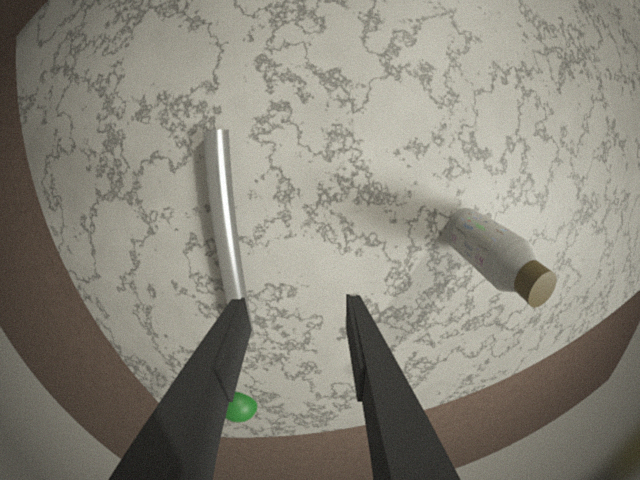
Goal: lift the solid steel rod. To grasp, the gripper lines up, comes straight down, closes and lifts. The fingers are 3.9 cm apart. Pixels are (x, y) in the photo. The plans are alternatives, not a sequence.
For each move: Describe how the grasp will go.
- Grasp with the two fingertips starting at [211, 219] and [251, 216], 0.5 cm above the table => It's held firmly, and lifts cleanly.
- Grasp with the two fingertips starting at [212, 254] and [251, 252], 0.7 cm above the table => It's held firmly, and lifts cleanly.
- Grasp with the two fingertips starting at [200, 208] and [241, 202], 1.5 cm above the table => It slips out of the fingers as they lift.
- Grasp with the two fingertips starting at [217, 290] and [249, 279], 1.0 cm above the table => It swings in the fingers, since they grip too far from its center of mass.
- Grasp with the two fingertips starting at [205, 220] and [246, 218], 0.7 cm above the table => It's held firmly, and lifts cleanly.
